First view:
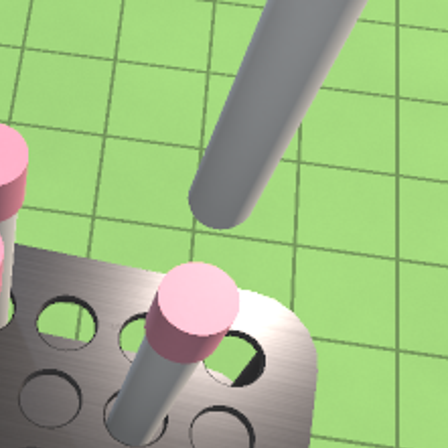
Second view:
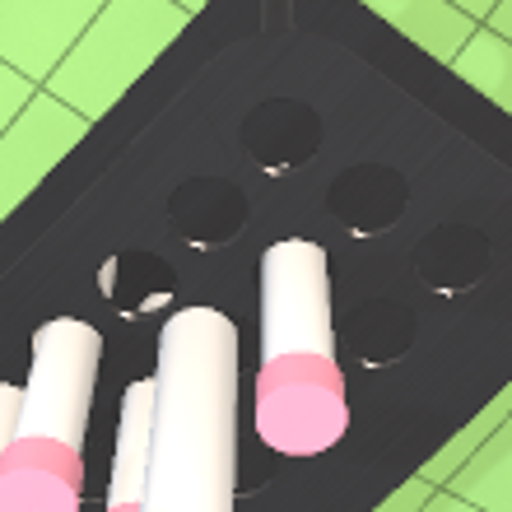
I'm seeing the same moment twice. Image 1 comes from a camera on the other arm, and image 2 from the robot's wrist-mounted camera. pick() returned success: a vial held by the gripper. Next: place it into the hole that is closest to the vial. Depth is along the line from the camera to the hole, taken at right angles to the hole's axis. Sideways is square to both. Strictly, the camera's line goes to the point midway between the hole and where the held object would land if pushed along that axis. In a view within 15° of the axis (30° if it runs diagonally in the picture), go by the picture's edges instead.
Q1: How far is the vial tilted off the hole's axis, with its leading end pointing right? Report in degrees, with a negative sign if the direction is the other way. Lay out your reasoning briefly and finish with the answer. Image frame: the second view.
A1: Leading end at (199, 336)
30 mm back along its center line: (189, 467)
If it were straight, that would be at (189, 467)
The difference has a component of 0.2 px right
At about 9.74 px/mm, that's 0.2 / 9.74 = 0.0 mm
Its tail end leans asin(0.0 / 30) = 0° that way
So: 0
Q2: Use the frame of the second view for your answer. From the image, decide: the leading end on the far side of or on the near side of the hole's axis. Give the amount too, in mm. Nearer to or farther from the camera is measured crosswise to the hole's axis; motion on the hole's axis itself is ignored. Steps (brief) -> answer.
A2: The second view: leading end at (199, 336), hole at (208, 212)
The first view: leading end at (218, 204), hole at (149, 340)
Let g be the gap along the axis, d the offset away from the second view's camera, and s the offset to the right in the second view
s ≈ 0.0 mm
In the second view it looks 15.7 mm out along the axis: 0.42 g + 0.91 d = 15.7
In the first view it looks 20.6 mm out along the axis: 0.51 g - 0.65 d - 0.57 s = 20.6
Solving: g = 39.3 mm, d = -0.9 mm
So: Near side, 0.9 mm
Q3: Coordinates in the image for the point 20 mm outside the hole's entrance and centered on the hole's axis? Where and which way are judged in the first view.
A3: (176, 282)
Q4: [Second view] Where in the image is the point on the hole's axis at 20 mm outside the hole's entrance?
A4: (204, 273)
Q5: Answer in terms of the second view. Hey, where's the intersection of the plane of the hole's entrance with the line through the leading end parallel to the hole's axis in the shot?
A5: (209, 206)
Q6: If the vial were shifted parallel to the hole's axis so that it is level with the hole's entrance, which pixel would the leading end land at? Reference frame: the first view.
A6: (154, 338)
